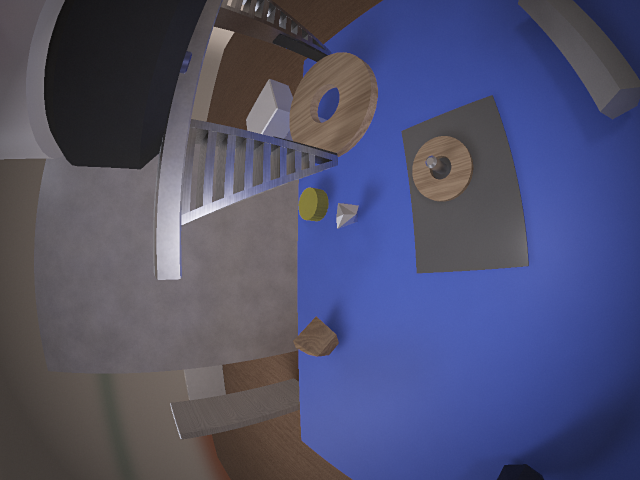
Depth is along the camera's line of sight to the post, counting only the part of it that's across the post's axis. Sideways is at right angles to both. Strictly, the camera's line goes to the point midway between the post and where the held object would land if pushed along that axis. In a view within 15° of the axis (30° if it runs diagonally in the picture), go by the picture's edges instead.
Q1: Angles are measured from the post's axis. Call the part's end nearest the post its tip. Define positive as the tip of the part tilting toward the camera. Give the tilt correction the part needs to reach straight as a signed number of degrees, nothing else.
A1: 7.2

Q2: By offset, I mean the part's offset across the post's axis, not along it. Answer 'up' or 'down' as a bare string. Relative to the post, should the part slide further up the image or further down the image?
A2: down

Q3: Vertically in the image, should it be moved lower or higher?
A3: Lower
